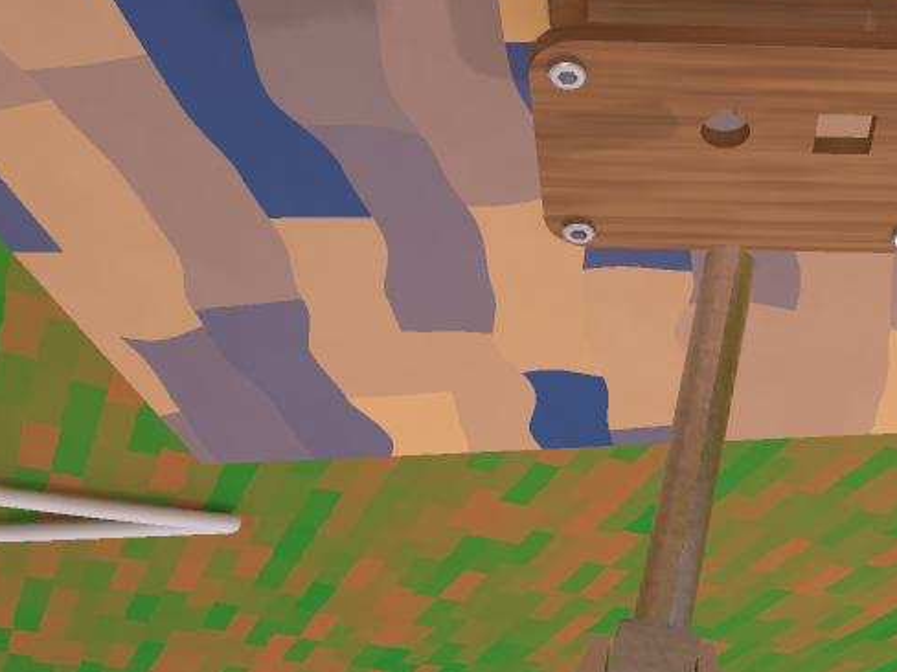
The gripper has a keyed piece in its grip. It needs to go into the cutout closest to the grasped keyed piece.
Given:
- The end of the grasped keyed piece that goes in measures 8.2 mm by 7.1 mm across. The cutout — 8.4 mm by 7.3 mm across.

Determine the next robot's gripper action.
Swing the keyed piece's tail end 11 deg to the right and 2 deg nearer to the camera, pivoting on its leading end. Move the keyed piece 4.2 mm further from the camera. Then push it straight in.
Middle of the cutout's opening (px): (725, 131)
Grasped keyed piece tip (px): (731, 261)
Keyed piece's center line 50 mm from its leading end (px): (665, 605)
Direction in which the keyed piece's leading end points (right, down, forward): [0.15, -0.91, 0.37]
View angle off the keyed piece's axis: 58 deg
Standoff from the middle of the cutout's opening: 25.9 mm
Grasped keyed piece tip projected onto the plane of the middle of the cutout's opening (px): (726, 112)
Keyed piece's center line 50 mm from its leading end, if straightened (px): (740, 604)
